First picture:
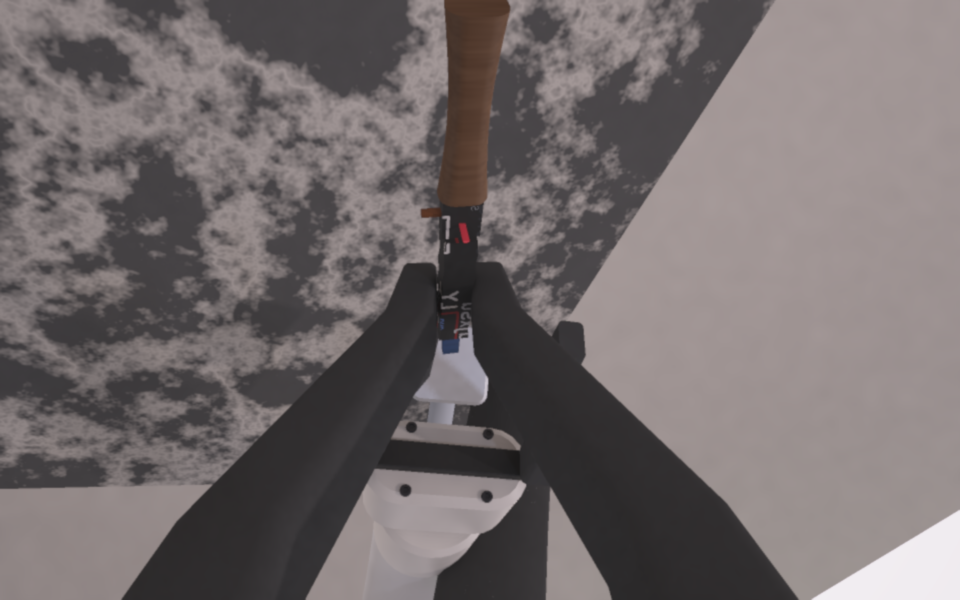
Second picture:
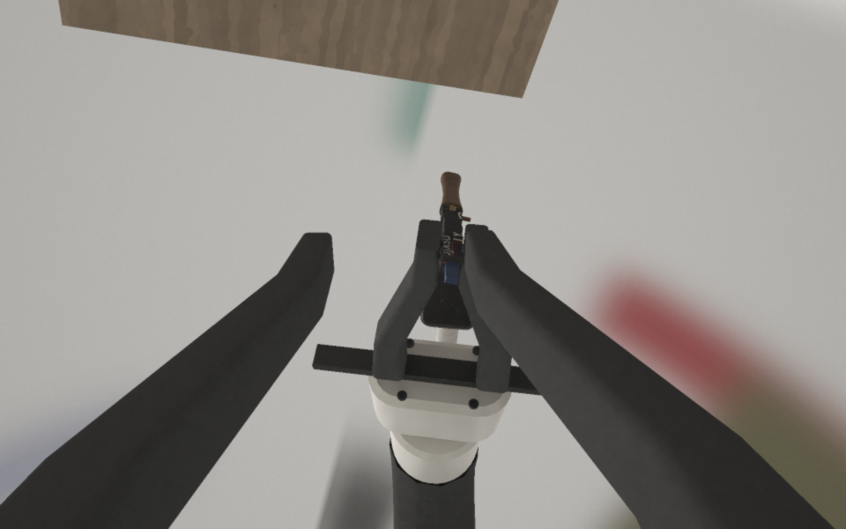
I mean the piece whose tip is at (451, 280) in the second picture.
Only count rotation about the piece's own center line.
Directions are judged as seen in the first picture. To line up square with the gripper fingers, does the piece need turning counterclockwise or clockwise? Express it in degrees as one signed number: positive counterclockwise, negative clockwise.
-8

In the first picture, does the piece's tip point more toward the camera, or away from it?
Away

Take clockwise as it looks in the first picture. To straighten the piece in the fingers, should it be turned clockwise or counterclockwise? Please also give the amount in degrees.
Clockwise, 8 degrees
